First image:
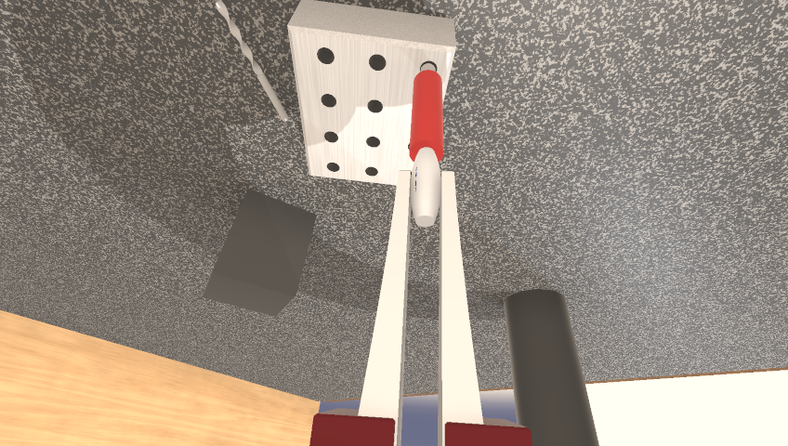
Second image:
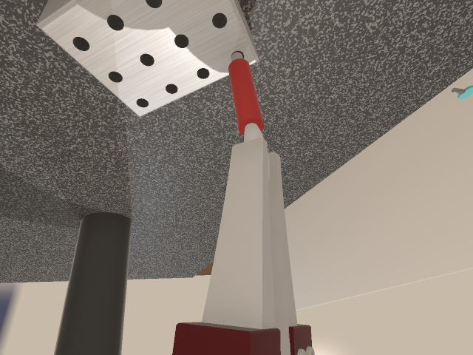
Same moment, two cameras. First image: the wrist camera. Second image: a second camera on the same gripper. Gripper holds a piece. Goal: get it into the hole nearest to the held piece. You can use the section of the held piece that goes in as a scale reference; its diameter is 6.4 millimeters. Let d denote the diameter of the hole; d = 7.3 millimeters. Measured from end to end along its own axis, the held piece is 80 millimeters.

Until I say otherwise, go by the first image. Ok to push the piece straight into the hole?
Yes. It's lined up and straight, so slide it straight in.
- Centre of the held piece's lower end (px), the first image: (428, 70)
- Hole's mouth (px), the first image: (428, 69)
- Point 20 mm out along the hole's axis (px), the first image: (427, 96)
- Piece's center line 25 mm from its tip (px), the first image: (427, 105)
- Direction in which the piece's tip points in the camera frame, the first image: [0.06, -0.79, 0.61]
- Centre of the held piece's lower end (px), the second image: (236, 57)
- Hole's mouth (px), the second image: (237, 56)
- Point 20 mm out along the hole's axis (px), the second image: (242, 80)
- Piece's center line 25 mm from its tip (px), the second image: (243, 87)
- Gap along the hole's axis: 0.2 mm
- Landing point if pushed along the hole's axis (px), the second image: (236, 57)
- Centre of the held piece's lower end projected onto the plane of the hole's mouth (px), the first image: (428, 69)
